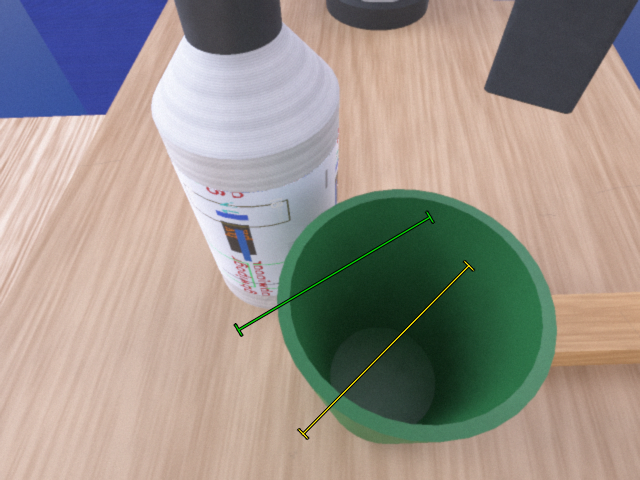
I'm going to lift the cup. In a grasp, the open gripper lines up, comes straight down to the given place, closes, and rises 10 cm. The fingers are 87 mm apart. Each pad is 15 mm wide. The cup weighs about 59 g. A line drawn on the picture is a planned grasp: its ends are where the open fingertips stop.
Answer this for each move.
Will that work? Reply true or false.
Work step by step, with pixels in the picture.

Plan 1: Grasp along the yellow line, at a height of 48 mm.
Open fingertips: (303, 433) and (468, 265)
Way in: clear.
The fingers overlap it by 37 mm from their tips.
Width at the pads: 73 mm
Once gripped, the pads press on it about 5° from head-on.
Weight: about 59 g
Center of mass: (392, 348), 1 mm horizontally from the middle of where it's gripped
The pads can hold that.
Answer: true
